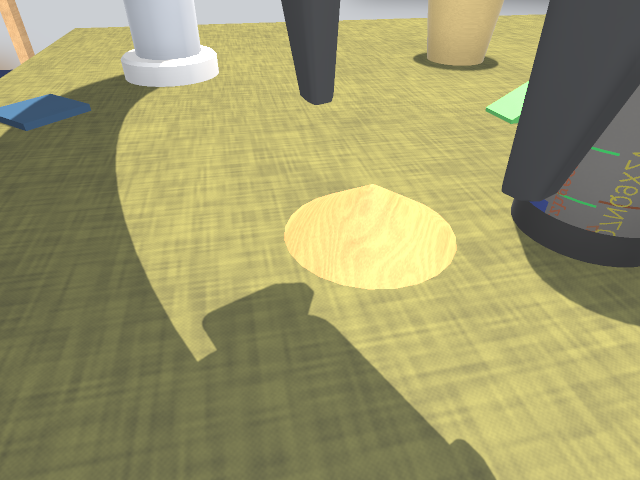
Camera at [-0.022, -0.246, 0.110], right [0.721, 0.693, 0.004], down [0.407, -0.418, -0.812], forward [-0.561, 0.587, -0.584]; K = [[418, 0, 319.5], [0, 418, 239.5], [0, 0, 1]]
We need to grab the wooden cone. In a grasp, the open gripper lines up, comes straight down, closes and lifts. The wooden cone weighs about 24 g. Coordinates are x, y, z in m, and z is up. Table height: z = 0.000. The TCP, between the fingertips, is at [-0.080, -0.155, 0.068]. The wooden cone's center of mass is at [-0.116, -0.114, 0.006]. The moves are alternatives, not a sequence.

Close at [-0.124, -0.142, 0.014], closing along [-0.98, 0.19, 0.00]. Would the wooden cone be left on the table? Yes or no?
Yes

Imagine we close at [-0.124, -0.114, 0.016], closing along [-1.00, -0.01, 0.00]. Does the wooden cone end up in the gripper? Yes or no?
No

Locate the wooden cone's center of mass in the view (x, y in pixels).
[370, 220]
